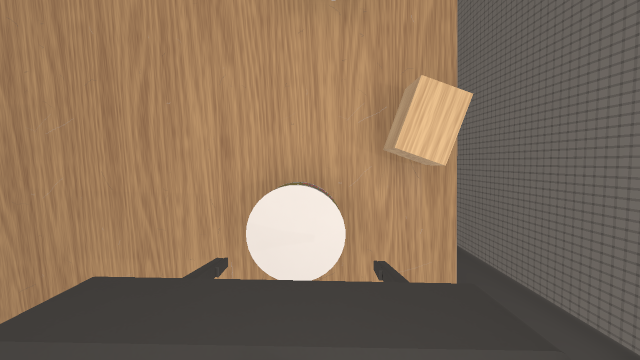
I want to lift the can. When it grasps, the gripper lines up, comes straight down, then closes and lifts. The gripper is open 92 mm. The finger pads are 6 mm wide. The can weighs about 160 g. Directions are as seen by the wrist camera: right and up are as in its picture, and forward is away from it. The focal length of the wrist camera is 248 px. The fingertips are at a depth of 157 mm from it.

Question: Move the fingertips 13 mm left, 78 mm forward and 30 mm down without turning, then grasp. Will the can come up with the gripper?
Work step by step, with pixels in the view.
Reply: Open fingertips: [245, 266] and [342, 268]
Their height above the table: 14 mm
Way in: clear.
The fingers overlap it by 21 mm from their tips.
They meet a corner or a slope.
That's too steep for friction to hold.
Answer: No.

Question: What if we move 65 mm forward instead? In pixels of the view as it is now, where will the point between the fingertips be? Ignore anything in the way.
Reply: [306, 238]

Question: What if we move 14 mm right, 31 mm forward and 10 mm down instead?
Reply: [322, 263]
